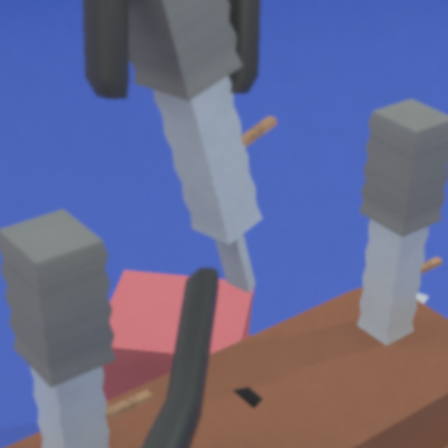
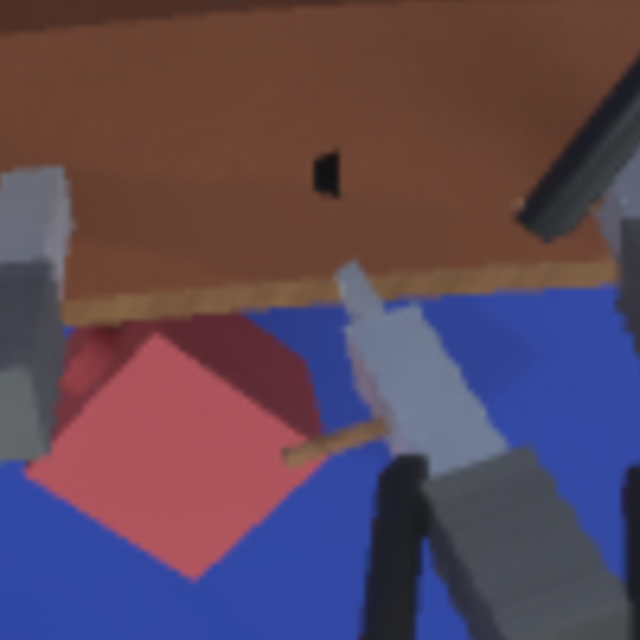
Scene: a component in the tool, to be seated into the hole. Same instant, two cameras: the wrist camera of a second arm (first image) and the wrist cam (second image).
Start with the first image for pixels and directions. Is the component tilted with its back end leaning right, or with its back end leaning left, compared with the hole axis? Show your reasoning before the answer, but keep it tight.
Leading end at [243, 284]
30 mm back along its center line: [192, 90]
If it were straight, that would be at [247, 75]
The difference has a component of 54.1 px left
At about 8.47 px/mm, that's 54.1 / 8.47 = 6.4 mm
Its back end leans asin(6.4 / 30) = 12° that way, so its leading end points right
=> left

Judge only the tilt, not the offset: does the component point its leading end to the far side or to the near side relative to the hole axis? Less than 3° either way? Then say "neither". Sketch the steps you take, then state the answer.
If it were straight, the component would be seen about 56° from end-on
It's seen about 51° from end-on
Its back end leans 56 - 51 = 5° to the near side, so its leading end points to the far side
=> far side

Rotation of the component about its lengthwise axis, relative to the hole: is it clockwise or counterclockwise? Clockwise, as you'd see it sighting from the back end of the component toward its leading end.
counterclockwise

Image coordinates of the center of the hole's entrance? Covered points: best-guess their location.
[249, 396]

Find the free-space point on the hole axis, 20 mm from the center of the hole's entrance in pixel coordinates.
[252, 285]

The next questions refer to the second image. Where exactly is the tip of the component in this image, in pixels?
[348, 282]

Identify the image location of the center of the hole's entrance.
[326, 175]

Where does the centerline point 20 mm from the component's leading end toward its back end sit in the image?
[425, 413]

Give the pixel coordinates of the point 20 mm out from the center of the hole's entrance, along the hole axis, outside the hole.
[339, 273]

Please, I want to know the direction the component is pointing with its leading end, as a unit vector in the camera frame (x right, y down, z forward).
[-0.35, -0.64, 0.68]

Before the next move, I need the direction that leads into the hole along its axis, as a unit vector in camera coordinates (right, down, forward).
[-0.12, -0.64, 0.76]

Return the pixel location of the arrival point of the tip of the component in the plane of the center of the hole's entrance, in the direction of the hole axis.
[334, 185]

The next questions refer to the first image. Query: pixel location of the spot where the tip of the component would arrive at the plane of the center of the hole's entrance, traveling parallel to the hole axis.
[240, 393]

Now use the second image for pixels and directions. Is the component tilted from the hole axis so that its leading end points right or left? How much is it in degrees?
13° left

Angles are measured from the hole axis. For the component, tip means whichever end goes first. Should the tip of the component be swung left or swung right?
It should be swung right.
